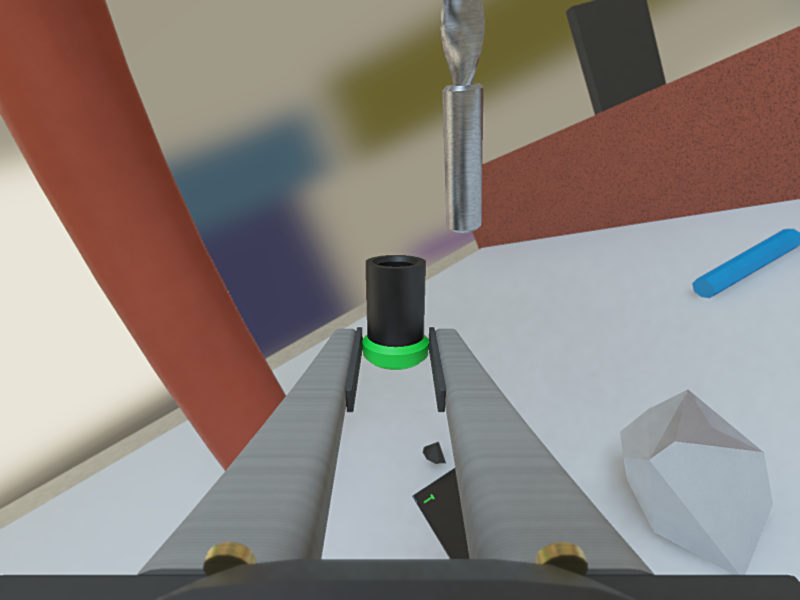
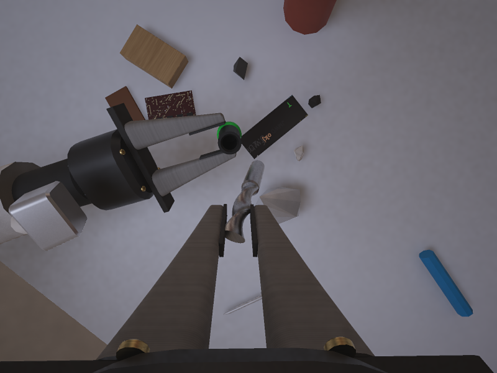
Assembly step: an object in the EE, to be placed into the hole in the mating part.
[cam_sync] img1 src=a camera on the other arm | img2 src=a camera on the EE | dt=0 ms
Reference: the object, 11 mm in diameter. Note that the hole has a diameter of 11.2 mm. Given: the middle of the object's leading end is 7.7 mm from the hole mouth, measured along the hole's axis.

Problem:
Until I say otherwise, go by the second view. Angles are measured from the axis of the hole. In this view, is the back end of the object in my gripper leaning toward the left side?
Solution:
Yes

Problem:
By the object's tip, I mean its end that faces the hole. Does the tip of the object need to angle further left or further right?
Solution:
Further left

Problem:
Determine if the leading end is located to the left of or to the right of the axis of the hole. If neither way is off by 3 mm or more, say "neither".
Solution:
Right

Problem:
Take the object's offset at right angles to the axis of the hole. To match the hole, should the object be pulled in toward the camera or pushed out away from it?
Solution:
Pulled in

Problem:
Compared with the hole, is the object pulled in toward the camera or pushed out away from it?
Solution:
Pushed out

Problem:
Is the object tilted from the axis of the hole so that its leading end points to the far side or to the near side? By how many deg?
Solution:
Far side, 4 degrees

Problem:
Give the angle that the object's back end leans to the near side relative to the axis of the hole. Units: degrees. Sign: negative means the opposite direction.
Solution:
4
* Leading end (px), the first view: (463, 227)
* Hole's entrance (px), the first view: (395, 261)
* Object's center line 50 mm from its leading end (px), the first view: (462, 42)
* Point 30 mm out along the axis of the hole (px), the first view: (395, 151)
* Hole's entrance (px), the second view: (229, 143)
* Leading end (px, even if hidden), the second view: (257, 166)
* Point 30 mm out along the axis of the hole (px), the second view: (230, 156)
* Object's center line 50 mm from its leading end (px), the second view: (247, 195)
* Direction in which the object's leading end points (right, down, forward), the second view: [0.16, -0.41, 0.90]
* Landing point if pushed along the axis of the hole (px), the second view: (256, 163)
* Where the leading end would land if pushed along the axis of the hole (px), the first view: (462, 251)

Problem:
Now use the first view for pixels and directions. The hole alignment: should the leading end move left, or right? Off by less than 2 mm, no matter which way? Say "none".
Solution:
Left
